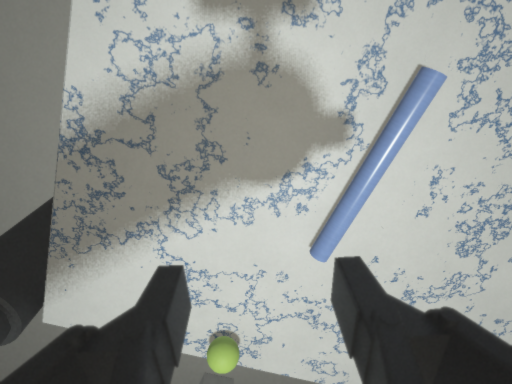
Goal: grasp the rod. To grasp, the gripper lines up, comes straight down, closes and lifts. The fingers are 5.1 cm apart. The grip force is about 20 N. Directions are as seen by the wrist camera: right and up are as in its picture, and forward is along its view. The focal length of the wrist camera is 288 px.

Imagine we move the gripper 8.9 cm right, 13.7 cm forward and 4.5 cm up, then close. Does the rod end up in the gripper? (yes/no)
yes

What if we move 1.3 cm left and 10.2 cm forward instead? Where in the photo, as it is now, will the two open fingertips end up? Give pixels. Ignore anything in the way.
[203, 239] and [276, 235]

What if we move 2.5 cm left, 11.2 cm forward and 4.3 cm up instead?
[189, 179] and [257, 176]

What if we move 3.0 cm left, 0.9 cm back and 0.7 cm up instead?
[87, 272] and [245, 265]

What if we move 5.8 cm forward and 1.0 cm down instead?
[212, 270] and [304, 265]
